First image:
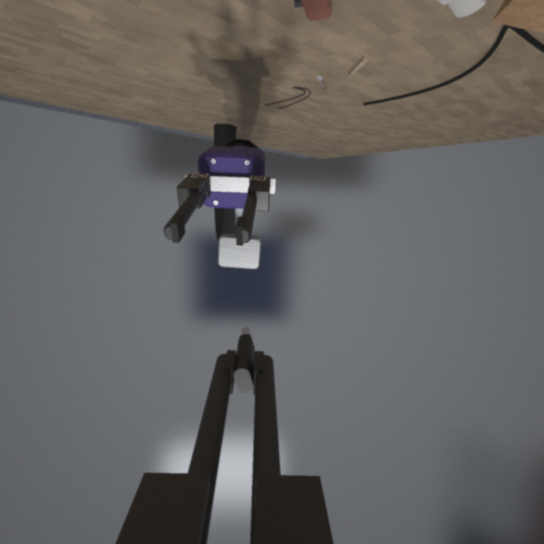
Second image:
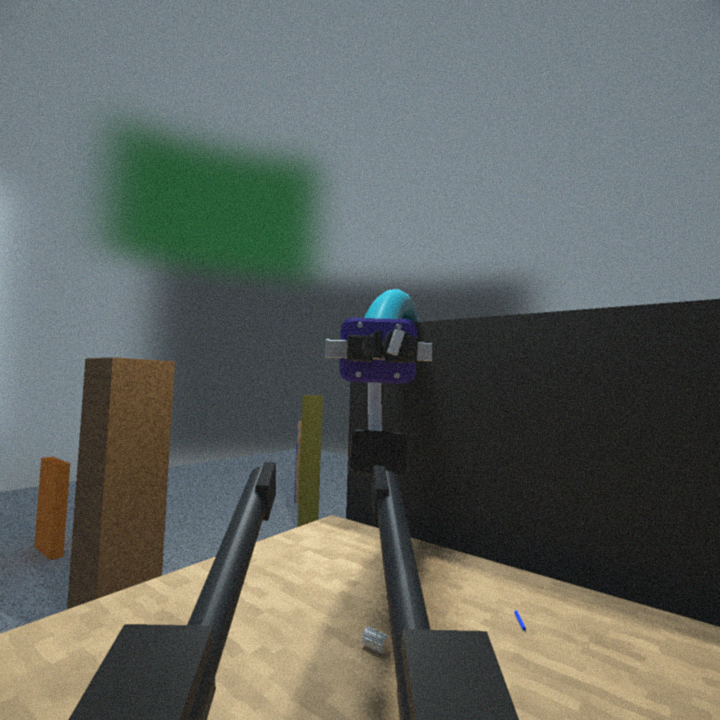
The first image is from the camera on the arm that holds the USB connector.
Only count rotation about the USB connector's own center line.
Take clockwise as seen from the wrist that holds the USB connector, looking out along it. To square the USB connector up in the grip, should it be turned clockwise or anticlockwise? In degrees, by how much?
Clockwise, 16 degrees

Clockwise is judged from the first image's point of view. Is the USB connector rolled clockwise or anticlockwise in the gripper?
Anticlockwise
